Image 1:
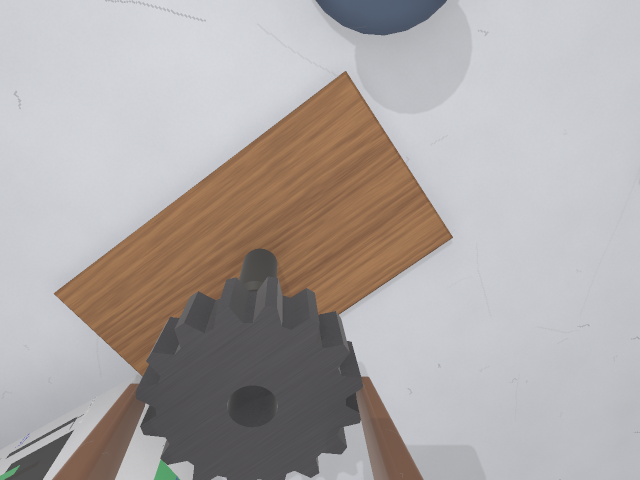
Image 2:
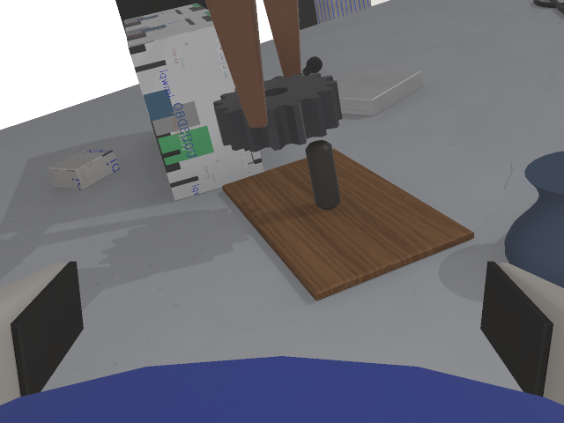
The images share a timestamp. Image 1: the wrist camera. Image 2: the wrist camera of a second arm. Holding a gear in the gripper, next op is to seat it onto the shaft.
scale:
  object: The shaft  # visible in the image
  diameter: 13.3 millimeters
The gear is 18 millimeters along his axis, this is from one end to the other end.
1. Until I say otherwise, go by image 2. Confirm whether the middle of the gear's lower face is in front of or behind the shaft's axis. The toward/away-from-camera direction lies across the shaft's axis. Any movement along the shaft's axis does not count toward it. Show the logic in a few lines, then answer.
Image 2: leading end at [281, 127], shaft at [317, 143]
Image 1: leading end at [256, 366], shaft at [254, 302]
Let g be the gap along the axis, d the offset away from image 2's camera, and s the offset to the right in image 2
s ≈ -16.0 mm
In image 2 it looks 10.9 mm out along the axis: 0.94 g + 0.34 d + 0.01 s = 10.9
In image 1 it looks 3.4 mm across the axis (right is positive): -0.89 d - 0.45 s = 3.4
Solving: g = 10.2 mm, d = 4.3 mm
Final answer: behind
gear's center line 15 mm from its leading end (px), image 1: [253, 398]
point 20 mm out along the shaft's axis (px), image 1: [249, 336]
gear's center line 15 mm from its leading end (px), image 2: [275, 98]
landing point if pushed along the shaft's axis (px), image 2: [285, 147]
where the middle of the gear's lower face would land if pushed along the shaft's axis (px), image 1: [258, 347]
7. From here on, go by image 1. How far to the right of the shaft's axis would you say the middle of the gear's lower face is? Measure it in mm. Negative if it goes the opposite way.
3.0
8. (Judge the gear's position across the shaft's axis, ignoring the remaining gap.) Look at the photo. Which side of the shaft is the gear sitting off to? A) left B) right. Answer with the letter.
B
